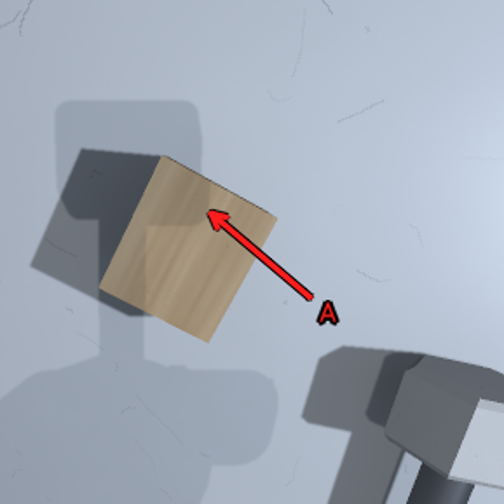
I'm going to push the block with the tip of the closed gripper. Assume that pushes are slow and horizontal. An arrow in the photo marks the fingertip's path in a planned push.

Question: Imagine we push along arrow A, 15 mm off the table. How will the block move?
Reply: It slides, and turns counterclockwise by about 35° (seen from above).
